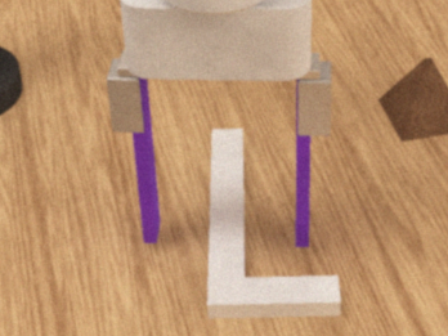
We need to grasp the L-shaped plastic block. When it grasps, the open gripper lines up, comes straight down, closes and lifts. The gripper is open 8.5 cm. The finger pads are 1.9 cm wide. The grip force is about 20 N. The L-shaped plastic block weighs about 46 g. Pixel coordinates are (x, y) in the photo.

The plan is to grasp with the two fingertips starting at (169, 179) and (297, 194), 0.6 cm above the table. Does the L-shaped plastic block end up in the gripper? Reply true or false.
true
